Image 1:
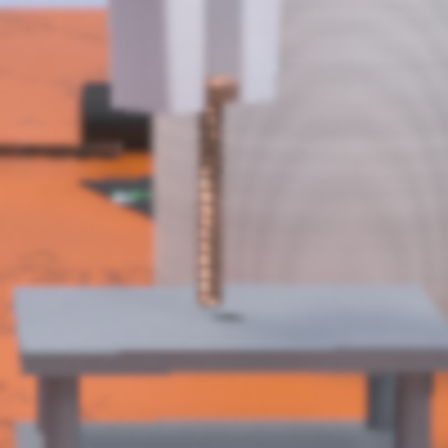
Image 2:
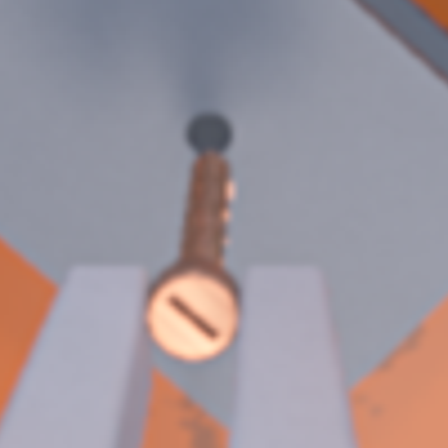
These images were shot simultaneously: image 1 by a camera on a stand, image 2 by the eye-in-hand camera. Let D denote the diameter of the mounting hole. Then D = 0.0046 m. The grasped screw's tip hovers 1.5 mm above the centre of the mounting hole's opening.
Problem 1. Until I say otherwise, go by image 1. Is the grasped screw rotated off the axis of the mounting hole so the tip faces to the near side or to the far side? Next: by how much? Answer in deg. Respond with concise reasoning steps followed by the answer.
If it were straight, the grasped screw would be seen about 78° from end-on
It's seen about 78° from end-on
Its rear end leans 78 - 78 = 0°
So: 0°
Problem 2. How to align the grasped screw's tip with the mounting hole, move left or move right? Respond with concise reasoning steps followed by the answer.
Tip at (209, 303), mounting hole at (227, 317)
Gap along the axis ≈ 1.5 mm
Pushed straight in, it lands at (209, 314)
Its miss has a component of 18.2 px left
Scale that way ≈ 7.41 px/mm
Offset = 18.2 / 7.41 = 2.5 mm
So: right
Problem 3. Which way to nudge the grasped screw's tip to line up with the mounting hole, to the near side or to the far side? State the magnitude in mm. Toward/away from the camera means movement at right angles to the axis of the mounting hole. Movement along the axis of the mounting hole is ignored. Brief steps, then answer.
Image 1: tip at (209, 303), mounting hole at (227, 317)
Image 2: tip at (211, 171), mounting hole at (209, 134)
Let g be the gap along the axis, d the offset away from image 1's camera, and s the offset to the right in image 1
s ≈ -2.5 mm
In image 1 it looks 1.9 mm out along the axis: 0.98 g + 0.21 d = 1.9
In image 2 it looks 0.6 mm across the axis (right is positive): -0.64 d - 0.77 s = 0.6
Solving: g = 1.5 mm, d = 2.1 mm
So: near side, 2.1 mm
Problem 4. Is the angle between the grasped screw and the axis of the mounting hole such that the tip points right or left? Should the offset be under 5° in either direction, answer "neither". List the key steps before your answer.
Tip at (209, 303)
30 mm back along its center line: (211, 83)
If it were straight, that would be at (211, 83)
The difference has a component of 0.4 px left
At about 7.51 px/mm, that's 0.4 / 7.51 = 0.1 mm
Its rear end leans asin(0.1 / 30) = 0° that way
So: neither
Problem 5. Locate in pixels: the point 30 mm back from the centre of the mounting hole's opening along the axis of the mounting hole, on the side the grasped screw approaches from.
(229, 97)
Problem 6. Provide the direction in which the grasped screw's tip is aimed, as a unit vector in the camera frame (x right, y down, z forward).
[0.01, 0.97, 0.23]
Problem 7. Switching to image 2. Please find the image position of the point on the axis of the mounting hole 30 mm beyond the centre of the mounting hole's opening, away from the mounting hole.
(191, 269)
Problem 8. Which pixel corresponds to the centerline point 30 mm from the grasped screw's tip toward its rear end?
(194, 314)
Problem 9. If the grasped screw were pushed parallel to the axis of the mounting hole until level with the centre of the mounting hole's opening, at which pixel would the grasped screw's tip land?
(212, 165)
